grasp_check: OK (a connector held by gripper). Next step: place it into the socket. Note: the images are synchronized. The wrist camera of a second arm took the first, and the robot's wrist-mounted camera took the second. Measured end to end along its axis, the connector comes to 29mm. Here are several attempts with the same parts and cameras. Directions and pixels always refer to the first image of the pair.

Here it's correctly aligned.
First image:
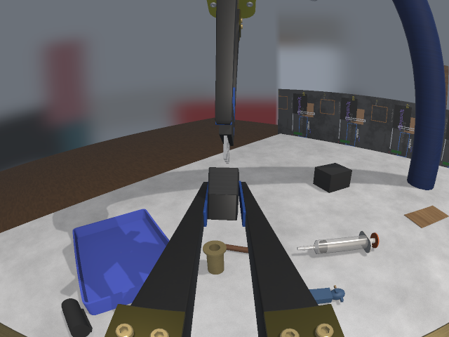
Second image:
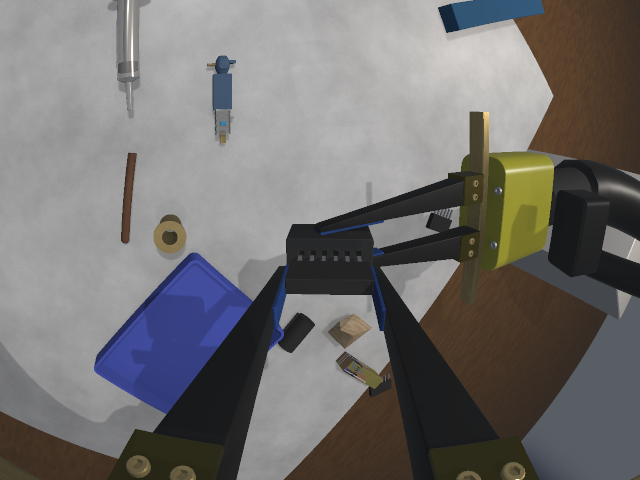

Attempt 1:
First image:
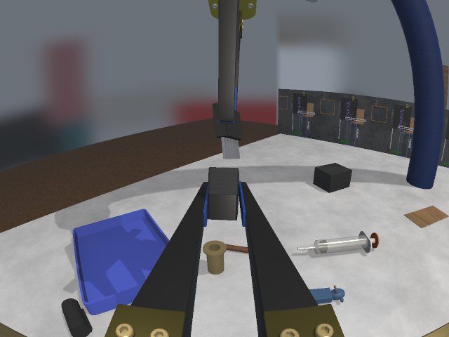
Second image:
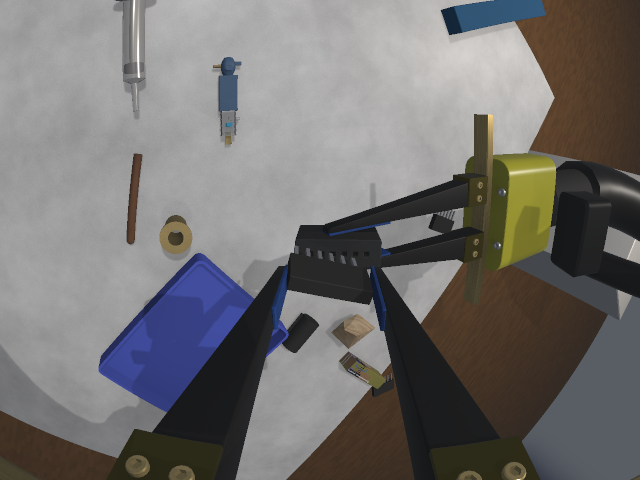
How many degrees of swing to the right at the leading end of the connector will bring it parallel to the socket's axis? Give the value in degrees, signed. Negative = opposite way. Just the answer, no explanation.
-7.5
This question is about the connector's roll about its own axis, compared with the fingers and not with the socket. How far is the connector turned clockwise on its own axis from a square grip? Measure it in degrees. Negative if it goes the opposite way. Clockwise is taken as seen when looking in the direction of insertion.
15.6
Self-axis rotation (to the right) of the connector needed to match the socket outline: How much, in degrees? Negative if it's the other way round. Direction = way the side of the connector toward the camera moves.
15.2
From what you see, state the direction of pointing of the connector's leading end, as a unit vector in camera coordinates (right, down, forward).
[0.10, 0.99, 0.01]
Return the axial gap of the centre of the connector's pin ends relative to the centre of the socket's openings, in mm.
7.1 mm

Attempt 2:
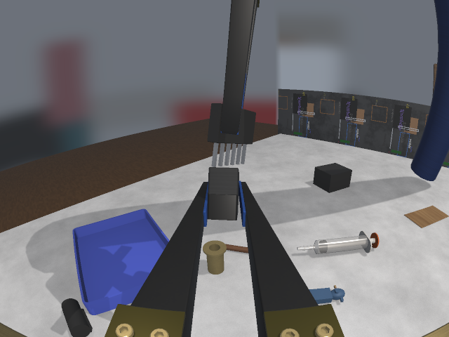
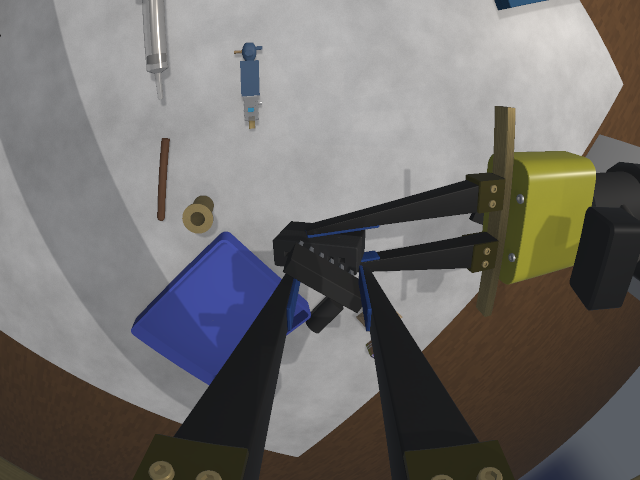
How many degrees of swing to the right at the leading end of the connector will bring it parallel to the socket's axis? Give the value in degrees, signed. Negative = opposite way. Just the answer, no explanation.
4.8
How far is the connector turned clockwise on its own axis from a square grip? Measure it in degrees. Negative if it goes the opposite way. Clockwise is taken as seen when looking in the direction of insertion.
31.3
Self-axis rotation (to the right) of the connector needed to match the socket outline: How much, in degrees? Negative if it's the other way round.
31.3
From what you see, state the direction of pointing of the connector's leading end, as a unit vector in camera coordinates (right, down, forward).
[-0.11, 0.98, 0.16]
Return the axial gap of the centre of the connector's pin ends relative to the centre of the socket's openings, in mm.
2.3 mm

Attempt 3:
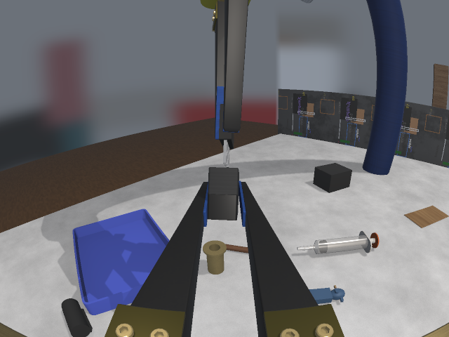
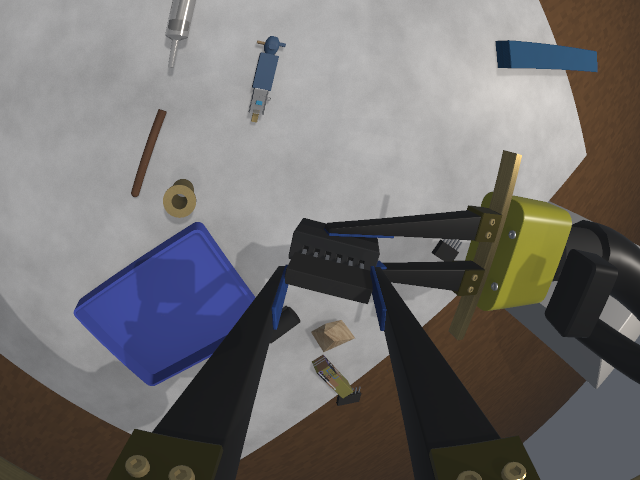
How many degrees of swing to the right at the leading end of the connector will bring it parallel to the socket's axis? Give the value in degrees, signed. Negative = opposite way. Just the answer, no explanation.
0.0
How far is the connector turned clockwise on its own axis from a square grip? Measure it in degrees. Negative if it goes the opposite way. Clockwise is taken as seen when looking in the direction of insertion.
12.8
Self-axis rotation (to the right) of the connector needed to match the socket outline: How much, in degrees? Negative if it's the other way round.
0.0
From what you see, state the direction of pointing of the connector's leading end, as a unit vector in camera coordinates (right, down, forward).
[-0.03, 1.00, -0.07]
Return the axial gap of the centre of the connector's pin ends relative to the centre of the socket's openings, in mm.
2.6 mm

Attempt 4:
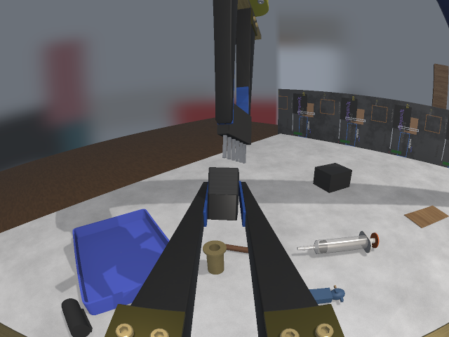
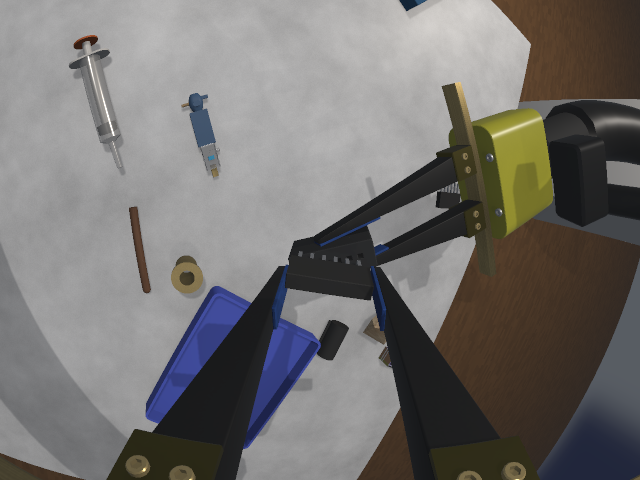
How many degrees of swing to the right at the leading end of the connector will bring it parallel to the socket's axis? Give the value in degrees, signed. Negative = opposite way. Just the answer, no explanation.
0.0
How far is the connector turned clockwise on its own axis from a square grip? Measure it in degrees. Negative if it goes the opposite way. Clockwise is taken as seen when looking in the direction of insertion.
8.7
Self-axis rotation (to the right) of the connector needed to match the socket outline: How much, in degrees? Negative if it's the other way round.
22.9
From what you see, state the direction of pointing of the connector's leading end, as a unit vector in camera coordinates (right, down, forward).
[-0.03, 1.00, -0.08]
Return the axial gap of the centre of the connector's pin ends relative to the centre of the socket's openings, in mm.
5.4 mm

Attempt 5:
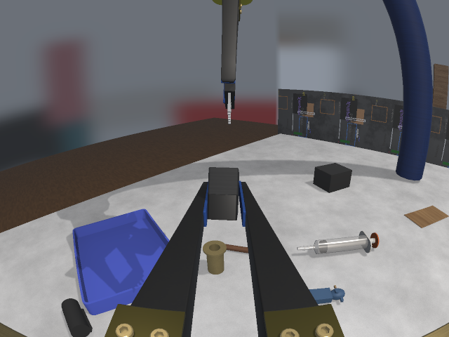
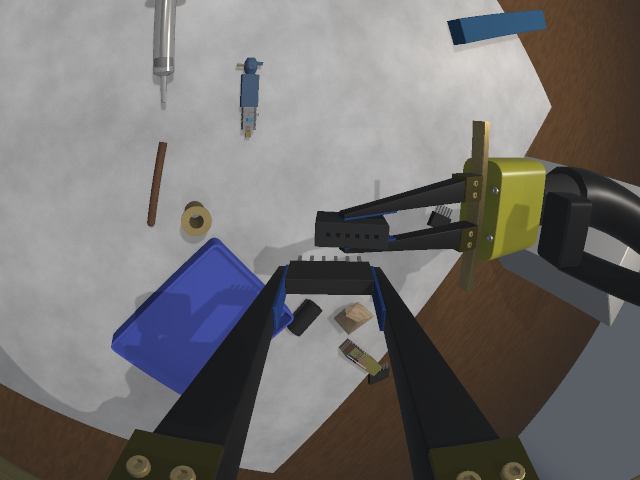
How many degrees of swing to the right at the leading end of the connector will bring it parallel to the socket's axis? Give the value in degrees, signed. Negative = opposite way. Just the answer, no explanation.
0.0
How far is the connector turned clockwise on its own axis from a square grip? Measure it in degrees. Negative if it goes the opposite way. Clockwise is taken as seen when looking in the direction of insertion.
0.0
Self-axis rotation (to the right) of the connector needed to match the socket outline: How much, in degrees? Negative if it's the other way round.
-2.3
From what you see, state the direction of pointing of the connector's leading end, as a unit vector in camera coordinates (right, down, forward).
[-0.03, 1.00, -0.08]
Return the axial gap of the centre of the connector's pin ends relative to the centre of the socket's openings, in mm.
32.3 mm
